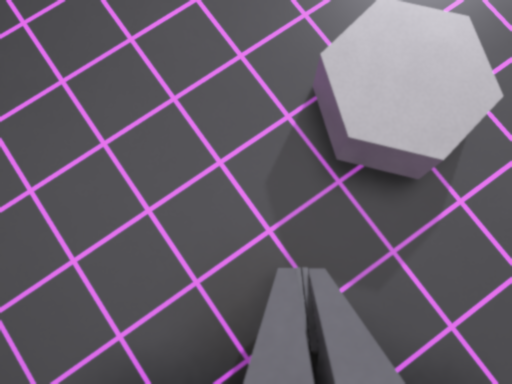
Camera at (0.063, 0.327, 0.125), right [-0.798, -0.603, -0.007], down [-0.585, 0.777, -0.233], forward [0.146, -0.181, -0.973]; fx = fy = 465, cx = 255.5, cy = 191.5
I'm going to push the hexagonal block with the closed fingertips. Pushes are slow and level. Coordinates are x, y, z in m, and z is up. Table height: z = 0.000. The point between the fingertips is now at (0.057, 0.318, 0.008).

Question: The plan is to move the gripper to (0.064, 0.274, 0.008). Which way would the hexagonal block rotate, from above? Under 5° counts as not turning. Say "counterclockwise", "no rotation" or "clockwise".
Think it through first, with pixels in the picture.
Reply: The push goes from (300, 284) to (375, 134).
In the picture, it goes mostly up.
The center of mass is at (400, 90).
The push's line passes through the center of mass.
Pushing up, through the center of mass, slides it with almost no turn.
Answer: no rotation
